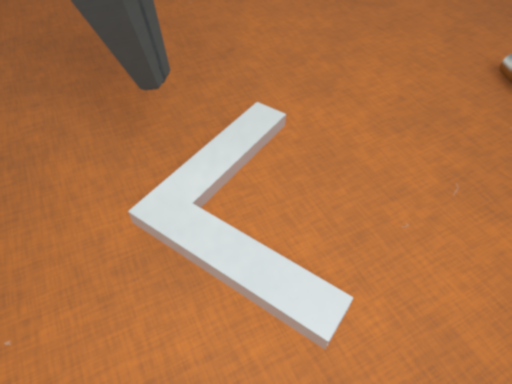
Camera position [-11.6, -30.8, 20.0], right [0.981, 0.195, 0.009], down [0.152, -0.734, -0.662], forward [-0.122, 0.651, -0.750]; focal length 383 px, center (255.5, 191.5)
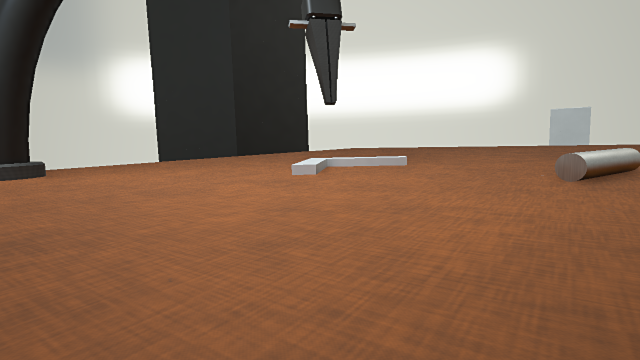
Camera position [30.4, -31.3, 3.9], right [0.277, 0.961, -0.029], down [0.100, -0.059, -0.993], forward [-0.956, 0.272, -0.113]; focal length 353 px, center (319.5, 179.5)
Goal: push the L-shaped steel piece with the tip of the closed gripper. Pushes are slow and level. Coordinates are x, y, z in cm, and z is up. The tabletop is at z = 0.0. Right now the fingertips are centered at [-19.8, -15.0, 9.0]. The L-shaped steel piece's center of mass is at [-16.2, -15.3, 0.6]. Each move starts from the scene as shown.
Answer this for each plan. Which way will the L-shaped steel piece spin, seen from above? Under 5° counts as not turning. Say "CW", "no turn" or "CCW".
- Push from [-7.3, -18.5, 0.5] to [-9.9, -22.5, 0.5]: CW
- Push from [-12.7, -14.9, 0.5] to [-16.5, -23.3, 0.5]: CW
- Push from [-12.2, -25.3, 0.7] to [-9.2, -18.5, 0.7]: CCW
